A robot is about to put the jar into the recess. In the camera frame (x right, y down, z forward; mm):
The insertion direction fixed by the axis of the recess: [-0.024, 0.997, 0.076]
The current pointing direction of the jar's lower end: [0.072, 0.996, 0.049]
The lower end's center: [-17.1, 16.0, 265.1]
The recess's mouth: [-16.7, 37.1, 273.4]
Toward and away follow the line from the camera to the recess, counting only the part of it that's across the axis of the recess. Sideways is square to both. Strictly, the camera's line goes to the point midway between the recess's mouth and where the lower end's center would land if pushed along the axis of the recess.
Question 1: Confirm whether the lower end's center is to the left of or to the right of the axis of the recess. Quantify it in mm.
1.3 mm left
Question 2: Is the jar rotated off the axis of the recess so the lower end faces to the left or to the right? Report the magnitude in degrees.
5 degrees right
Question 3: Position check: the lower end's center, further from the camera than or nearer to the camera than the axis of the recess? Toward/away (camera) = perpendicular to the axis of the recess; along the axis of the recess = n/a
nearer
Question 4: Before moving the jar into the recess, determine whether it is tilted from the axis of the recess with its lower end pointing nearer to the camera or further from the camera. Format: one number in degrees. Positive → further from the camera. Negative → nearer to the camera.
-2
